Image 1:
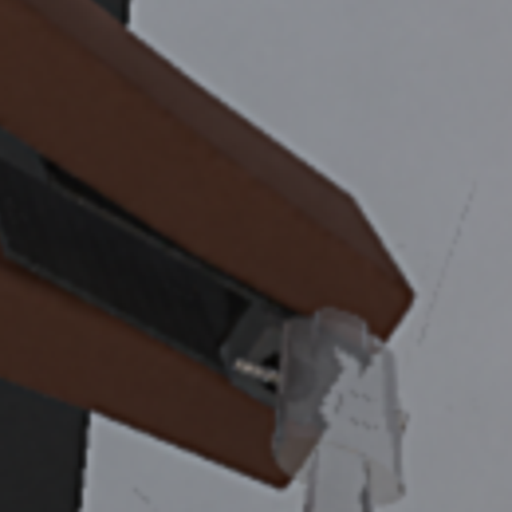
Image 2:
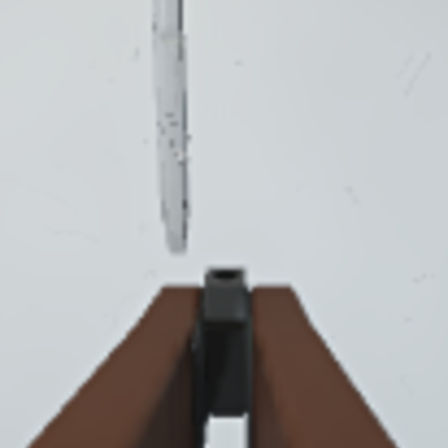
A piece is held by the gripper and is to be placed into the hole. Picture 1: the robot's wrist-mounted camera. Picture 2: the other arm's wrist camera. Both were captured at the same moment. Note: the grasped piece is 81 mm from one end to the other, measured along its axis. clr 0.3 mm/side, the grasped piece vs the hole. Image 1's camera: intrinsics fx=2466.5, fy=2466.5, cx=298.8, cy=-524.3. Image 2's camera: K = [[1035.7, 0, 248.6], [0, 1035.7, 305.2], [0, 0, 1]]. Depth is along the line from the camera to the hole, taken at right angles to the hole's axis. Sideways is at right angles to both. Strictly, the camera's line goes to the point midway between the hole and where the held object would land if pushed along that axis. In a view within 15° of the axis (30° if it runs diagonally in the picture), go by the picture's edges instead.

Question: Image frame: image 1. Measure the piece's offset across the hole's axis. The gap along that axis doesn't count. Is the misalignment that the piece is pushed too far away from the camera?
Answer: No

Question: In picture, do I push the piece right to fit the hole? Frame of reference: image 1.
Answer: No

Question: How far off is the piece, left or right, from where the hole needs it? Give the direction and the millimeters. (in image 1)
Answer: 6.2 mm right

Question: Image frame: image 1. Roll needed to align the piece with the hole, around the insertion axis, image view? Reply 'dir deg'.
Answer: cw 15

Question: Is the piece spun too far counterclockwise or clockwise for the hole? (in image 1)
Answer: Counterclockwise

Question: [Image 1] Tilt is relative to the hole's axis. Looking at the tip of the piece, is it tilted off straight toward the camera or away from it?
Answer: Away

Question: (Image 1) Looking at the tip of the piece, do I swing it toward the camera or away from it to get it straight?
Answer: Toward

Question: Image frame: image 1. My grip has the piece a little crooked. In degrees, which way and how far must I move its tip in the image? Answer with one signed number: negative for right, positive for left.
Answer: 9°

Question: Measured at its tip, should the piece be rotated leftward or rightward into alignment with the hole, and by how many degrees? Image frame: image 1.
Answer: Leftward, 9°

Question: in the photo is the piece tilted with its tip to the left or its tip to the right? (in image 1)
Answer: right
